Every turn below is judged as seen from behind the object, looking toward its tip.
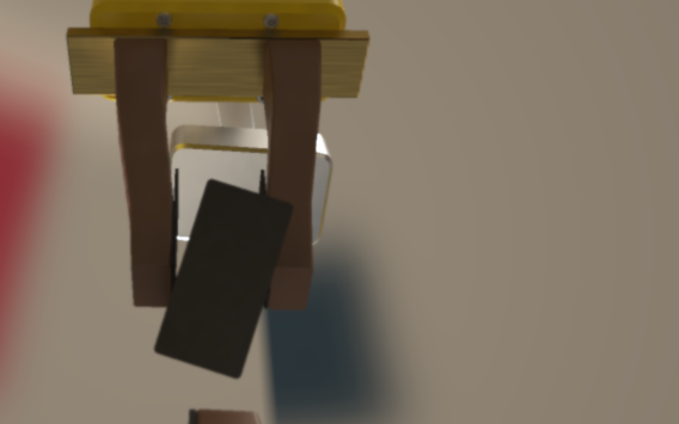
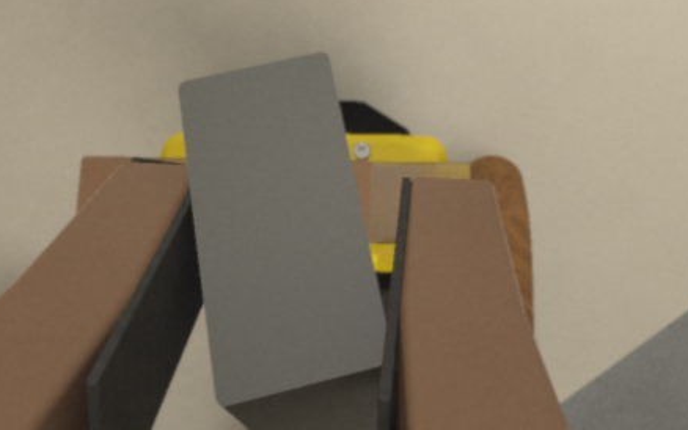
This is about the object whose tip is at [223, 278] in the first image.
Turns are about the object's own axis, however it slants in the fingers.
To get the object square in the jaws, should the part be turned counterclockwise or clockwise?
Clockwise

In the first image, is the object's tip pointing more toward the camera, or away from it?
Toward
